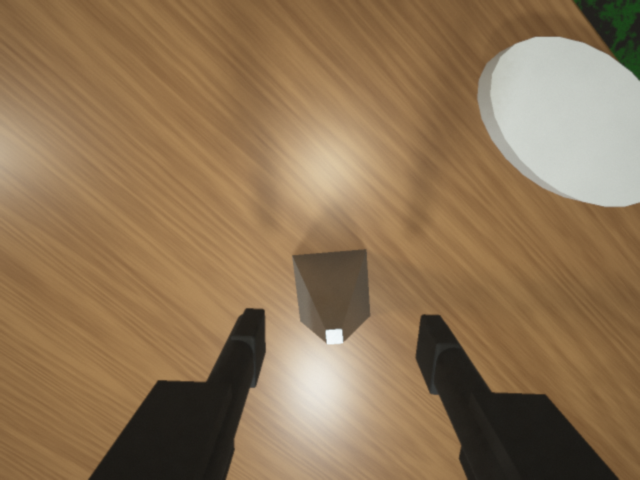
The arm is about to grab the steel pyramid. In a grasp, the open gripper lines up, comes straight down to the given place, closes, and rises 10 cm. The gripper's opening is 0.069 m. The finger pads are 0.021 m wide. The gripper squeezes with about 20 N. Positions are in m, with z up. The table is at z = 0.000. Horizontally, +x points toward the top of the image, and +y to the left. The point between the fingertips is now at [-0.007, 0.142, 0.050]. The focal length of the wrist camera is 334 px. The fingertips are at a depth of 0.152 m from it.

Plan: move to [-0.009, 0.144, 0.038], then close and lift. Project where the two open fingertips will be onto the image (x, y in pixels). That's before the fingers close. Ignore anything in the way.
[265, 322] and [406, 327]

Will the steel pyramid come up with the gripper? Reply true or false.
true

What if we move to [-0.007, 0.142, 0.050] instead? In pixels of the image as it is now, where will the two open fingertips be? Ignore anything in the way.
[265, 332] and [417, 337]

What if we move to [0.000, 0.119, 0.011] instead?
[317, 284] and [440, 288]
